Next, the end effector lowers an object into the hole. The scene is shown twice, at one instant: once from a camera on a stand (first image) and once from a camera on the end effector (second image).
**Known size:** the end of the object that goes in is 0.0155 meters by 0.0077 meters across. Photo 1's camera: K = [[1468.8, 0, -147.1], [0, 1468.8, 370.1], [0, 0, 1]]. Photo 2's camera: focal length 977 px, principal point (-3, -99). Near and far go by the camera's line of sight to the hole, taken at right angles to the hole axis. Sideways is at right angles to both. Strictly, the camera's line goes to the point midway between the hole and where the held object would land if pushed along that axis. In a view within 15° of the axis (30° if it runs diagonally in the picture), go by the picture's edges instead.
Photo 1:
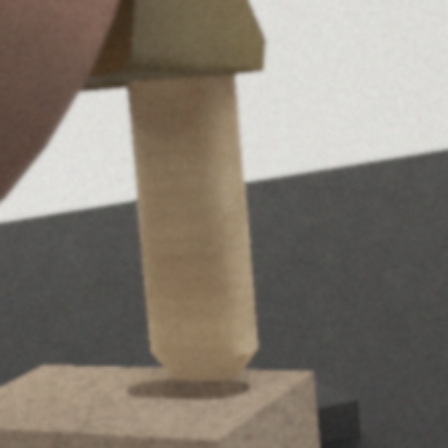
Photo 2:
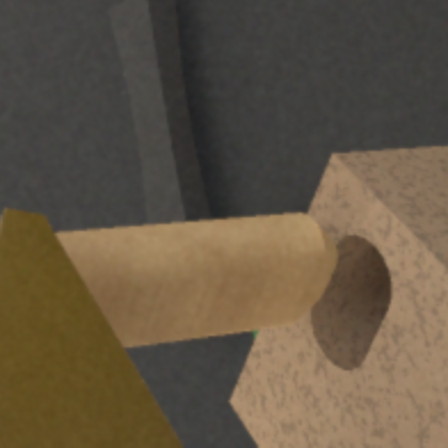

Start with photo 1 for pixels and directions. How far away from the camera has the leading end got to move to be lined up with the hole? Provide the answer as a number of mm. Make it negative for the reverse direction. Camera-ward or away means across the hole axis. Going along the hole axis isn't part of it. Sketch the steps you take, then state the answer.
Photo 1: leading end at (205, 376), hole at (187, 389)
Photo 2: leading end at (318, 266), hole at (349, 302)
Let g be the gap along the axis, d the offset away from photo 1's camera, and s the offset to the right in photo 1
s ≈ 2.7 mm
In photo 1 it looks 1.5 mm out along the axis: 0.97 g + 0.26 d = 1.5
In photo 2 it looks -4.7 mm across the axis (down is positive): -0.42 d - 0.91 s = -4.7
Solving: g = 0.1 mm, d = 5.3 mm
=> -5.3

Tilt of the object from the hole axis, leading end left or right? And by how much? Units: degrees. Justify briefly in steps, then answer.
Leading end at (205, 376)
30 mm back along its center line: (187, 167)
If it were straight, that would be at (186, 168)
The difference has a component of 1.8 px right
At about 7.41 px/mm, that's 1.8 / 7.41 = 0.2 mm
Its back end leans asin(0.2 / 30) = 0° that way
=> 0 degrees

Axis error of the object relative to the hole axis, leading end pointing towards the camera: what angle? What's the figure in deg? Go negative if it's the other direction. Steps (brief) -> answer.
If it were straight, the object would be seen about 76° from end-on
It's seen about 77° from end-on
Its back end leans 77 - 76 = 1° farther from the camera, so its leading end points closer to the camera
=> 1

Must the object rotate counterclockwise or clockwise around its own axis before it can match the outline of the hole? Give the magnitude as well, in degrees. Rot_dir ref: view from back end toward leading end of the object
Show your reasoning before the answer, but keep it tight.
Across its leading end, its midline runs from (176, 375) to (236, 377)
Matched to the hole, that would run from (175, 375) to (236, 377)
So it's rolled about 1° clockwise
=> Counterclockwise, 1 degree

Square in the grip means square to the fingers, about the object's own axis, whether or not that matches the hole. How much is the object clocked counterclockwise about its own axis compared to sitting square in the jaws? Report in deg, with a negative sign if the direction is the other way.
8

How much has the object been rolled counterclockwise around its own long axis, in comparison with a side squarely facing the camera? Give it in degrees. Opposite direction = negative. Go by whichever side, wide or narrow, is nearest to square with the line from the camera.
-26
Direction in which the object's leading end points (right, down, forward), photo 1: [0.13, 0.97, 0.20]
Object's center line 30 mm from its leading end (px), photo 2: (113, 288)
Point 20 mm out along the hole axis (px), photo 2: (215, 322)
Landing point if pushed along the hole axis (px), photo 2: (319, 266)
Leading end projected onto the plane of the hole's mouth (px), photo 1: (206, 377)
